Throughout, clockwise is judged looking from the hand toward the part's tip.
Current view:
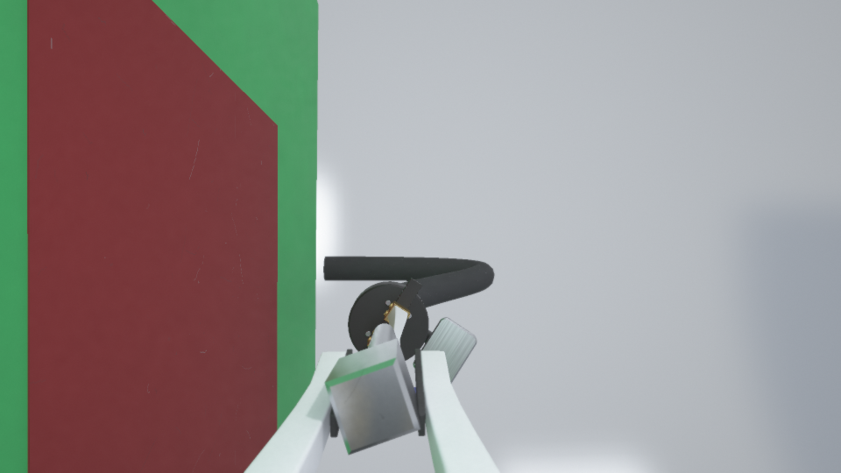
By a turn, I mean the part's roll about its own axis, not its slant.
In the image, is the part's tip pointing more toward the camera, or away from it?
Away
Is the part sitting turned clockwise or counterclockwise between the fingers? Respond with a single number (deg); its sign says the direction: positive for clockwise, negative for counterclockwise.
-19
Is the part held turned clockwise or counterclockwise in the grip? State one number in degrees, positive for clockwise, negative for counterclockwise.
-19
